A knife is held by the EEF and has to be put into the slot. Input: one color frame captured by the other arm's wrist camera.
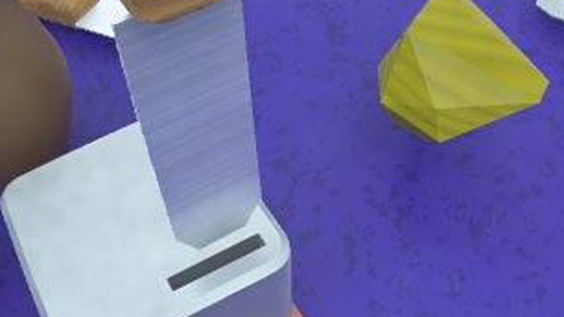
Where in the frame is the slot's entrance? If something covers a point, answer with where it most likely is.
(216, 261)
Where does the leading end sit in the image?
(222, 236)
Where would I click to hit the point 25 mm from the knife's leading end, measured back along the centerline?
(207, 164)
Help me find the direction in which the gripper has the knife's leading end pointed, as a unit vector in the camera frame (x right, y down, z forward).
[-0.02, 0.52, 0.85]
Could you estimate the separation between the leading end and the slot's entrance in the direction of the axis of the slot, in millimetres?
2.8
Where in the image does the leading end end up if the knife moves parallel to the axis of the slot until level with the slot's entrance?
(223, 243)
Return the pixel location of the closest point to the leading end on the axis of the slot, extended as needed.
(215, 254)
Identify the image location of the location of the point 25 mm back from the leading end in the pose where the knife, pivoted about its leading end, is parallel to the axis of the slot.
(209, 165)
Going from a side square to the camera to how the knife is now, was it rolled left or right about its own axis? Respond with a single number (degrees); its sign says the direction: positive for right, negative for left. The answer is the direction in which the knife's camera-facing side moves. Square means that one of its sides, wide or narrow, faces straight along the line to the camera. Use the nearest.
18
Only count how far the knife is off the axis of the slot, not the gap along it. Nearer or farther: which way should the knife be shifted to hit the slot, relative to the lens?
Nearer
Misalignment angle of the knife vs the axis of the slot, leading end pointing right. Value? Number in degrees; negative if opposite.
1
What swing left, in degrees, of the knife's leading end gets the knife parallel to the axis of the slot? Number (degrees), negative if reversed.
1
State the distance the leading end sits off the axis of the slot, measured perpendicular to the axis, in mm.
4.9
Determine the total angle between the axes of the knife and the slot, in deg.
1
